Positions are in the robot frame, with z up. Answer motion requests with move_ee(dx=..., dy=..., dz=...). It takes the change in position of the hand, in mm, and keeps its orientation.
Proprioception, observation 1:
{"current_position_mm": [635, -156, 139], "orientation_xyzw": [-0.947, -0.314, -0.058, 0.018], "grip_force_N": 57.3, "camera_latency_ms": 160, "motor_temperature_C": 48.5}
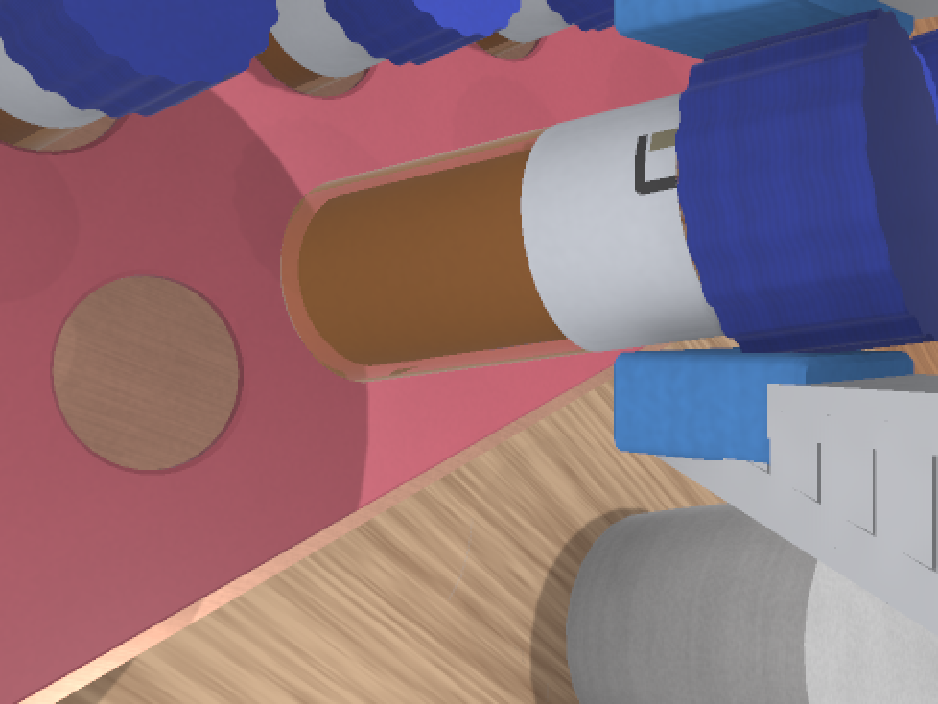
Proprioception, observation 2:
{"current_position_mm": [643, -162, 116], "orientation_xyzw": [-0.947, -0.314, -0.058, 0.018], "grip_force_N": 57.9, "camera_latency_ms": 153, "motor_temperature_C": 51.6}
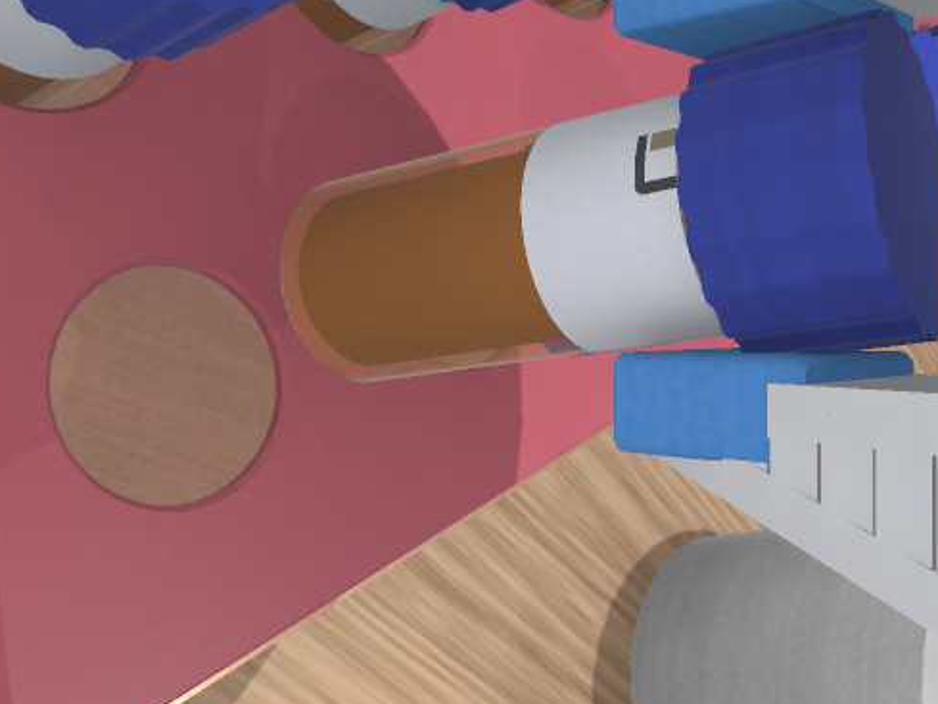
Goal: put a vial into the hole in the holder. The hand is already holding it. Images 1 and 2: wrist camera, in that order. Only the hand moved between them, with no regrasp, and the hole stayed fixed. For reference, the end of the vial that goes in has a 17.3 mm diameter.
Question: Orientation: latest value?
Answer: [-0.947, -0.314, -0.058, 0.018]
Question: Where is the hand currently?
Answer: [643, -162, 116]
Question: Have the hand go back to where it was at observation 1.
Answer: move_ee(dx=-8, dy=6, dz=23)
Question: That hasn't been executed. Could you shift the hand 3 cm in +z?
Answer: move_ee(dx=0, dy=0, dz=30)
